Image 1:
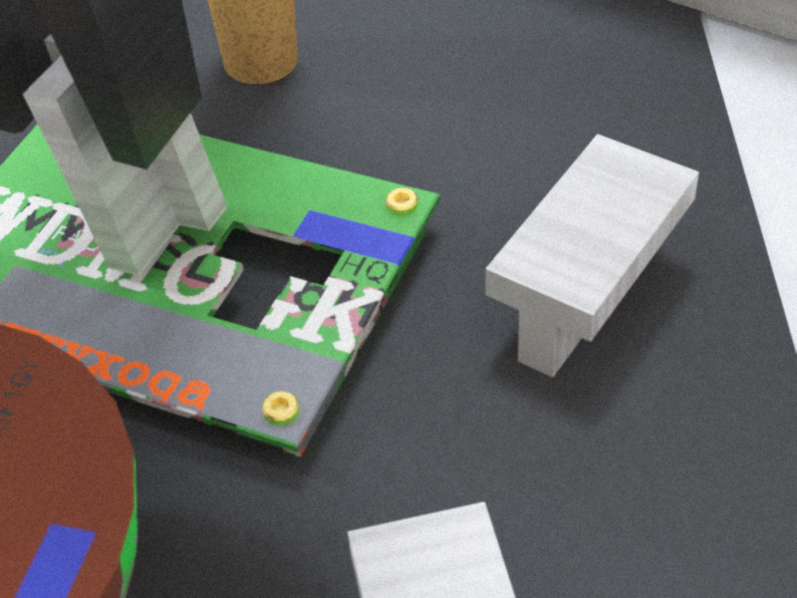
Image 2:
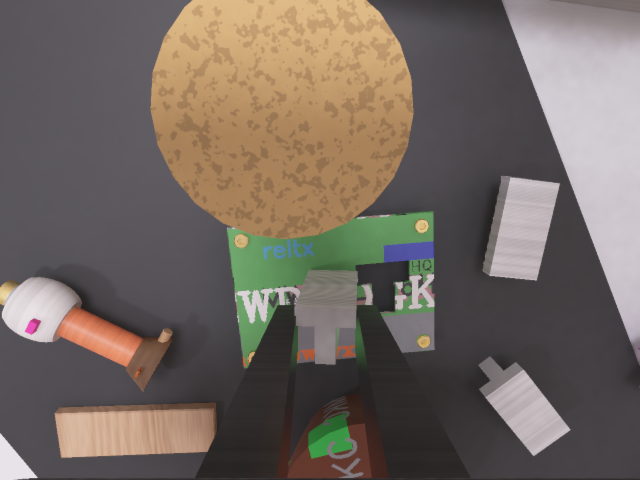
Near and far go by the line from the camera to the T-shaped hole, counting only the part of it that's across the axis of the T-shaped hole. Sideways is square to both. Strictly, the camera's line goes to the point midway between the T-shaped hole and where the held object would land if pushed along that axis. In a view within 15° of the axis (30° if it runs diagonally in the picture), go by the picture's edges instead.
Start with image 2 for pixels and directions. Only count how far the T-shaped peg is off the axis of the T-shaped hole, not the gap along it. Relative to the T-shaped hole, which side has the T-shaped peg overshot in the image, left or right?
Left
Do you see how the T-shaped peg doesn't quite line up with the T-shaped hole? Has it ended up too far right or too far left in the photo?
It's ended up too far left.
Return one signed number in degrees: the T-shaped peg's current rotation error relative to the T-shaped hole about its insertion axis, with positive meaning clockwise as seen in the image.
4
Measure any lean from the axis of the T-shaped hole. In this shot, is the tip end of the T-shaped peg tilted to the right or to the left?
It's tilted to the right.
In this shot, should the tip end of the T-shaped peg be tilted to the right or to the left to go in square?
It should be tilted to the left.
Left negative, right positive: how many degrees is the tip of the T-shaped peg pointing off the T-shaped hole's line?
9°
